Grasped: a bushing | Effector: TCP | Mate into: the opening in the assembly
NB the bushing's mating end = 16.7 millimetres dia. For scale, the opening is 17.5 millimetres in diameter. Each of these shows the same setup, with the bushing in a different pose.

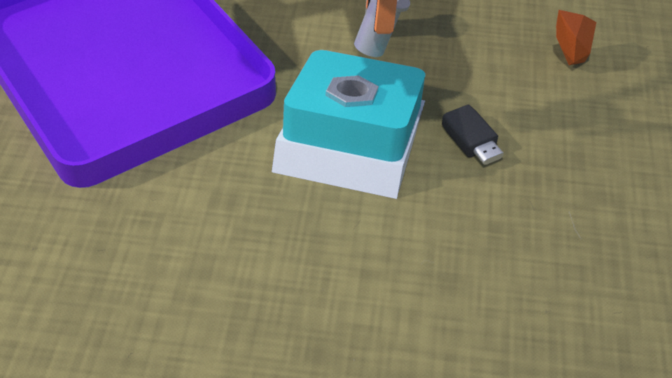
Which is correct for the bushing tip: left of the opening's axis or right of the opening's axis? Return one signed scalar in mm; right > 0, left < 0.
6.6

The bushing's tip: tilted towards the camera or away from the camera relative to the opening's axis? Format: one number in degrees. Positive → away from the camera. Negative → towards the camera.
1
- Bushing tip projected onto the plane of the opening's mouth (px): [364, 87]
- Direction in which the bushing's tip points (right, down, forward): [-0.31, 0.74, 0.60]

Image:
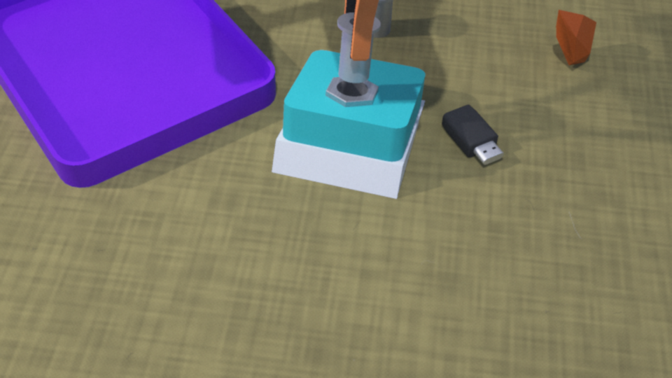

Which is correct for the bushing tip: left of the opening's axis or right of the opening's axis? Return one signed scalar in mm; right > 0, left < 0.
0.0

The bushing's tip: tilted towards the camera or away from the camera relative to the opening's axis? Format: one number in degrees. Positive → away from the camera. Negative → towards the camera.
0
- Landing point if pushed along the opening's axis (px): [352, 88]
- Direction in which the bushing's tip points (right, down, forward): [-0.07, 0.80, 0.60]

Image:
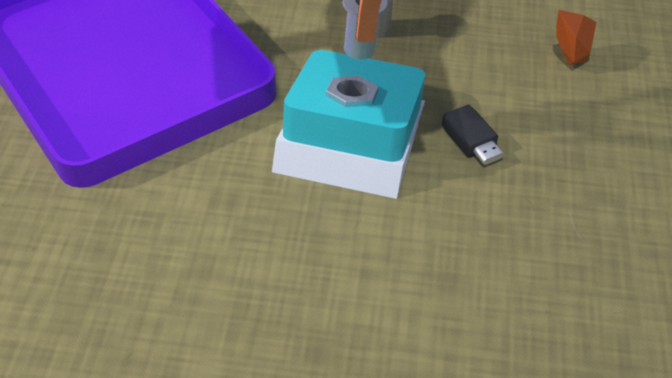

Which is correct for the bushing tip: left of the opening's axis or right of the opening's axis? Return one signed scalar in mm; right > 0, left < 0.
1.7

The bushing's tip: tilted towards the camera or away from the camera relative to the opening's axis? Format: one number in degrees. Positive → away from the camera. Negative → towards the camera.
12
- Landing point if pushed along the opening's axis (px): [355, 87]
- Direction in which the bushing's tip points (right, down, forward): [-0.07, 0.66, 0.75]

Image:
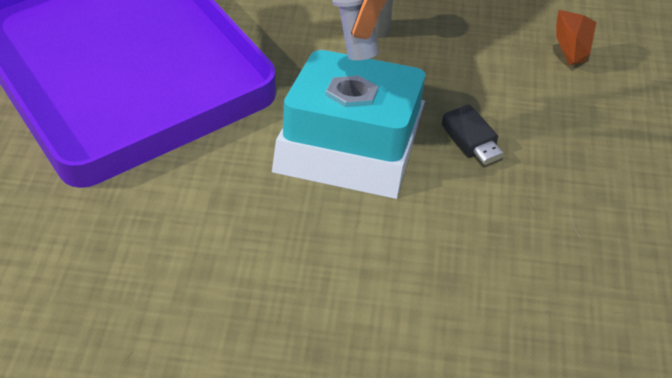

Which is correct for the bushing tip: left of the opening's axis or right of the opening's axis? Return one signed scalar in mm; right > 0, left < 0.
4.1

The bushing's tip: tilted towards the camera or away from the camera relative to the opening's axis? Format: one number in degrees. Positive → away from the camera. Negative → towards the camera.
-9
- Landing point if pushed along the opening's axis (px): [359, 93]
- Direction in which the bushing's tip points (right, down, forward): [0.17, 0.88, 0.44]

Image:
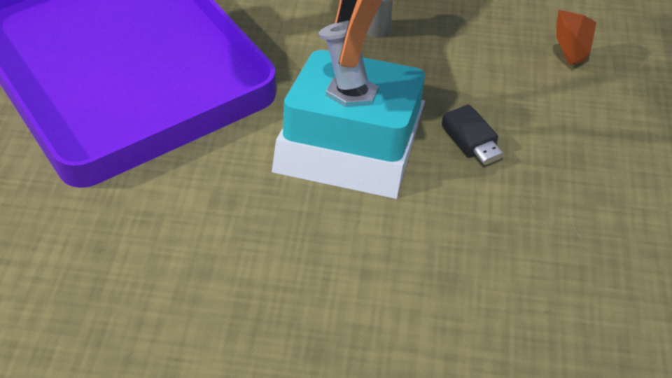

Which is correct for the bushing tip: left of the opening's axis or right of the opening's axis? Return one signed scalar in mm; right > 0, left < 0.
0.0

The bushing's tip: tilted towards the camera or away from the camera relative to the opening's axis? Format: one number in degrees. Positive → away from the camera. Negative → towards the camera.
-9
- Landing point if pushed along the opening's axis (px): [352, 88]
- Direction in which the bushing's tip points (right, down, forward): [0.23, 0.87, 0.43]

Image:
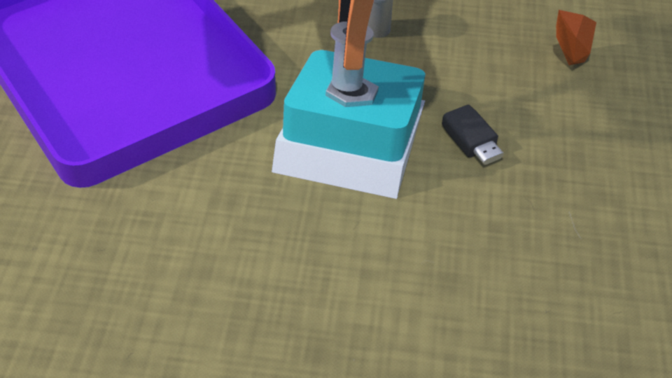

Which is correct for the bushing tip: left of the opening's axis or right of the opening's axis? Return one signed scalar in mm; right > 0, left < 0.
-3.3

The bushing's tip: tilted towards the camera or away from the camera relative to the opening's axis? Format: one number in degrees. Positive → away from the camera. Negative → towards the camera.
1
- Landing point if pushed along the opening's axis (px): [346, 85]
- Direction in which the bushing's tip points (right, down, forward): [-0.08, 0.78, 0.62]

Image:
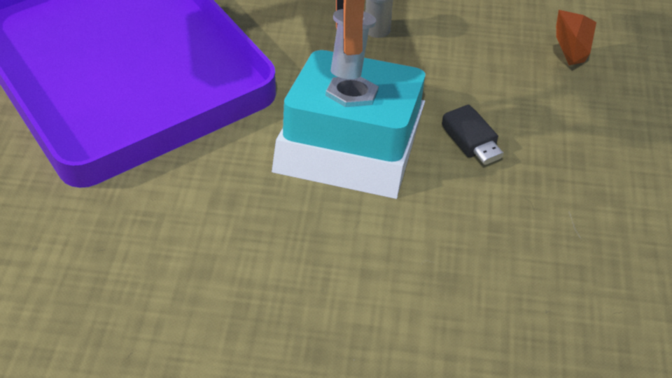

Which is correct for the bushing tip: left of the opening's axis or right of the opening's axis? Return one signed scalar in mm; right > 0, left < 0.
-4.3

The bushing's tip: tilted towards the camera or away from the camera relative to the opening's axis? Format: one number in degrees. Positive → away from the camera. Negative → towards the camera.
-6
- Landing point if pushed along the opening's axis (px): [344, 87]
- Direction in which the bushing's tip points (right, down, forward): [-0.14, 0.85, 0.51]
